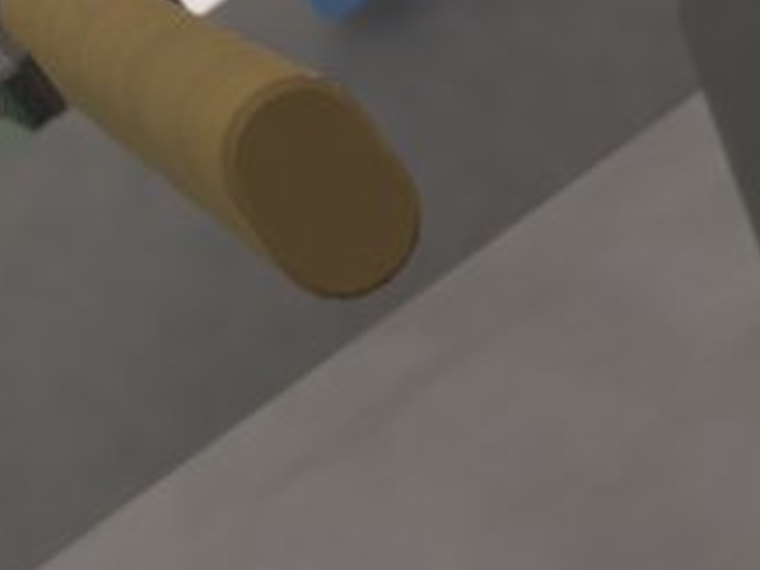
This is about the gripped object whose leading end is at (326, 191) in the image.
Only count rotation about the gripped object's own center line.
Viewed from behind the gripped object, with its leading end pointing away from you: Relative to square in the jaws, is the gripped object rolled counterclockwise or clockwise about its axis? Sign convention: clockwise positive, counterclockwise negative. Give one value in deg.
0

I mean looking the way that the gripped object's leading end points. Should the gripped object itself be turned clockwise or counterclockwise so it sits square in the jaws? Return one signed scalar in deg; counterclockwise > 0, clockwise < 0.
0

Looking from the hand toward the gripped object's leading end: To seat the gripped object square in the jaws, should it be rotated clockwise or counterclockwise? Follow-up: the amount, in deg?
0 degrees
